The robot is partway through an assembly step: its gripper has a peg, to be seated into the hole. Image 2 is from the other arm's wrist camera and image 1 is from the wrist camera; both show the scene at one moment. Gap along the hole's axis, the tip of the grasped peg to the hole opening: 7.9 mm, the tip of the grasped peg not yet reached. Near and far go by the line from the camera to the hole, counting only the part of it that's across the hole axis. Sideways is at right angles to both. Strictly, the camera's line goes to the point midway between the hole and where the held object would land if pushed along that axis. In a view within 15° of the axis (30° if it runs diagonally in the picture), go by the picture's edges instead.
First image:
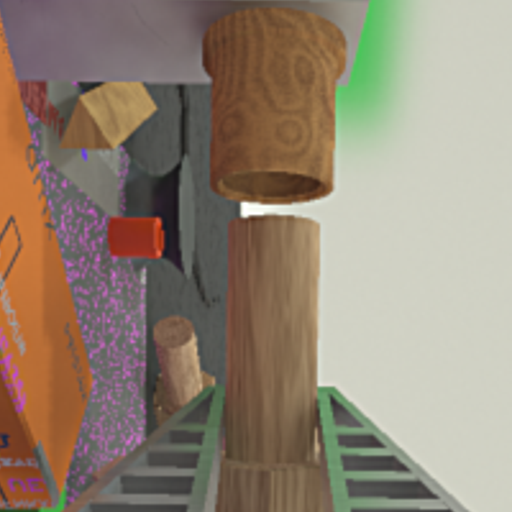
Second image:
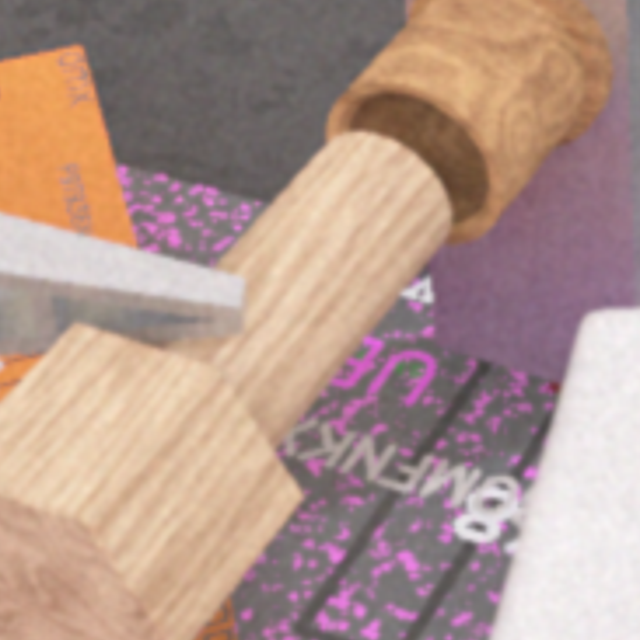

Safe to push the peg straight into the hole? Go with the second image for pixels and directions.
Yes. It's lined up and straight, so guide it straight in.
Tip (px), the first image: [274, 225]
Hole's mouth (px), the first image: [271, 188]
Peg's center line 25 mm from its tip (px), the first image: [272, 343]
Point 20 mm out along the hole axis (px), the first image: [270, 283]
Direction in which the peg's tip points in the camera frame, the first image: [0.02, -1.00, -0.05]
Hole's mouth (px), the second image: [414, 164]
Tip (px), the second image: [383, 195]
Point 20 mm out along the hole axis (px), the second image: [336, 255]
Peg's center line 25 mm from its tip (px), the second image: [281, 314]
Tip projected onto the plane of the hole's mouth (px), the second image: [413, 160]
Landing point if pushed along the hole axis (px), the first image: [274, 188]
